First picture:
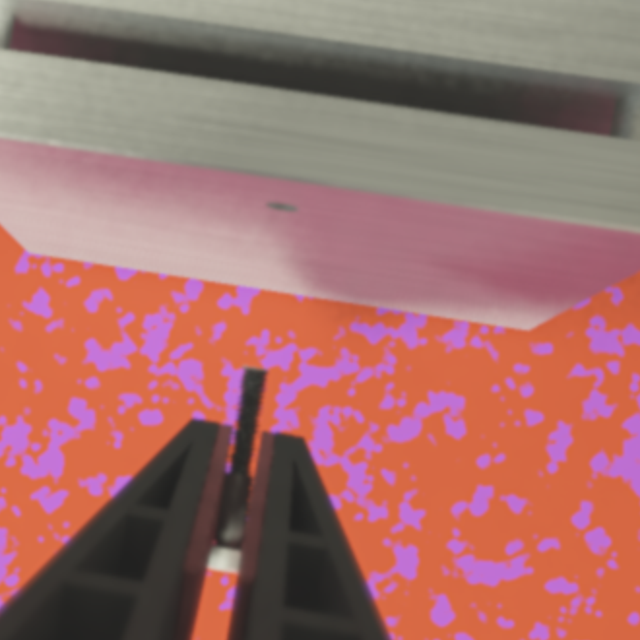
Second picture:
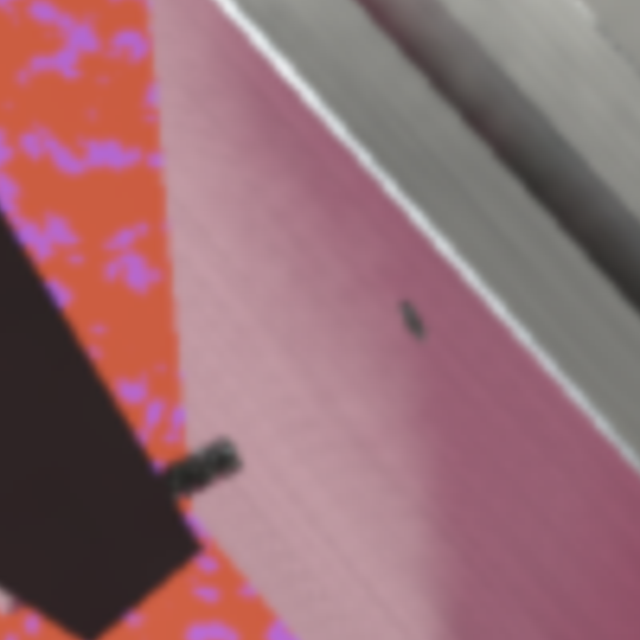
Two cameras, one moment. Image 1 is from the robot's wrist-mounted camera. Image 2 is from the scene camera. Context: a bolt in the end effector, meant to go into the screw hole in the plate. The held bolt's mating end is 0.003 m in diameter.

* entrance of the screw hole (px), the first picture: (282, 207)
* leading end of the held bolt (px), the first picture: (255, 368)
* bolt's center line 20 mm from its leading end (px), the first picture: (225, 562)
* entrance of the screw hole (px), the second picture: (413, 321)
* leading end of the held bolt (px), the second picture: (232, 452)
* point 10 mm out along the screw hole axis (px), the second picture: (297, 382)
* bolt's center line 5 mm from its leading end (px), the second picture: (173, 483)
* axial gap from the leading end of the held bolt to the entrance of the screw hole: 16 mm
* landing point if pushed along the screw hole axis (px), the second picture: (414, 357)
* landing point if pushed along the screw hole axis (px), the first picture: (281, 215)
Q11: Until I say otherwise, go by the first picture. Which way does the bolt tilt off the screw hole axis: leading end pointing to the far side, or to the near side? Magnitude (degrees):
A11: 0°
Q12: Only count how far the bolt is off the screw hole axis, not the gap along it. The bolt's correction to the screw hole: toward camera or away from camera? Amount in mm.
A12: Toward camera, 4 mm.
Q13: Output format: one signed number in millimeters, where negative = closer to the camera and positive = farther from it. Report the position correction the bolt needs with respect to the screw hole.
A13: -4
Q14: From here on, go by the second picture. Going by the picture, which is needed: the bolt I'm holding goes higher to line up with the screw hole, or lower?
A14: higher
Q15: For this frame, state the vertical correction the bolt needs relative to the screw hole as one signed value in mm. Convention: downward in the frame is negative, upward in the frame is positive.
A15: +2 mm
